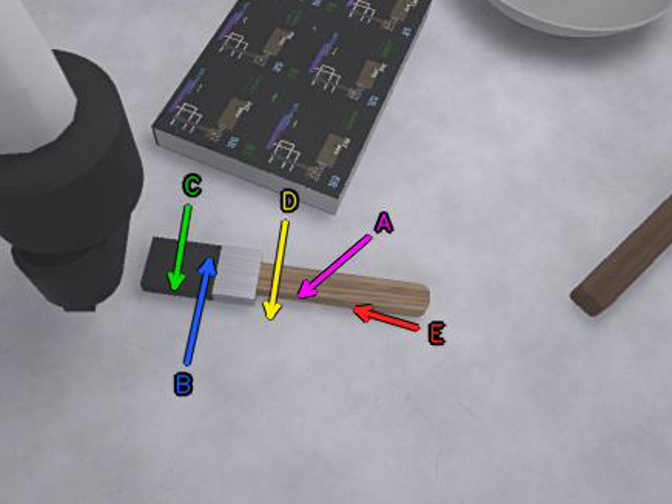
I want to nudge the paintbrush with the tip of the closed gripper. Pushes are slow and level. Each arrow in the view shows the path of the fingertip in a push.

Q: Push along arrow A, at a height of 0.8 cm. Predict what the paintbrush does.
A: It slides, and turns clockwise by about 15° (seen from above).
